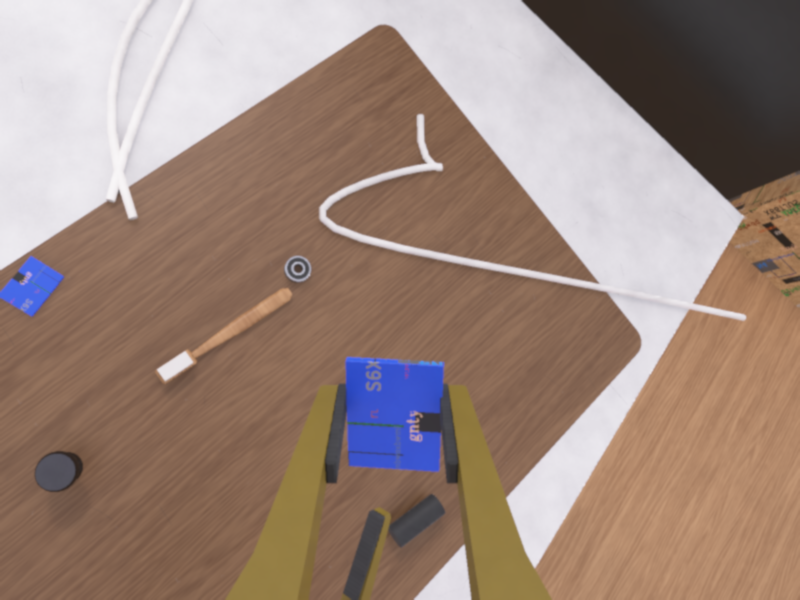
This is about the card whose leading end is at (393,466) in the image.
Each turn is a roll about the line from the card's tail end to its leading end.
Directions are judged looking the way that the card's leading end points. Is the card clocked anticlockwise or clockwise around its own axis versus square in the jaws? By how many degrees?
Clockwise, 5°
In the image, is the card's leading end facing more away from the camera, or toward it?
Away
